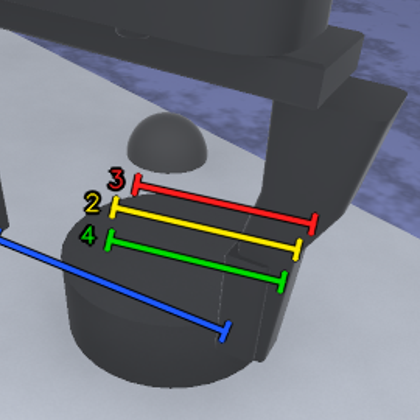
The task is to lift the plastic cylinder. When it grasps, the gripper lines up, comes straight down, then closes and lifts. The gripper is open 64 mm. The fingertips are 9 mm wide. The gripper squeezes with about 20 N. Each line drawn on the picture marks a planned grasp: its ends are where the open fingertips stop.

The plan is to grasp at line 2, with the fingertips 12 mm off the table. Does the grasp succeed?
No.
